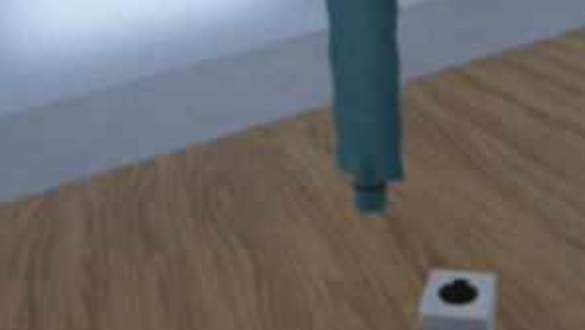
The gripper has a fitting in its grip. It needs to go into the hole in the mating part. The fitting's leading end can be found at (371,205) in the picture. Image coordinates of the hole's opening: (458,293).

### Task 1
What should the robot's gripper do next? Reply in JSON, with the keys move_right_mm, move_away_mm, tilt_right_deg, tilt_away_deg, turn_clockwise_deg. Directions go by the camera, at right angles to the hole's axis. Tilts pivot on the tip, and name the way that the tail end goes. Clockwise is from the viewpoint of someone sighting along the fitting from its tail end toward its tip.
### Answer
{"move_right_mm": 11.2, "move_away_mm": -2.1, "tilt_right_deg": 1, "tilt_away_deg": -1, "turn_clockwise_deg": -17}
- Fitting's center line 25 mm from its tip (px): (361,20)
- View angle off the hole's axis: 56°
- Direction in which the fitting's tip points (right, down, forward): [0.01, 0.95, 0.31]
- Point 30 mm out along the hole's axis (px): (458,83)
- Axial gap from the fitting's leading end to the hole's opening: 12.4 mm
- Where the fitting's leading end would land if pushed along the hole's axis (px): (374,287)
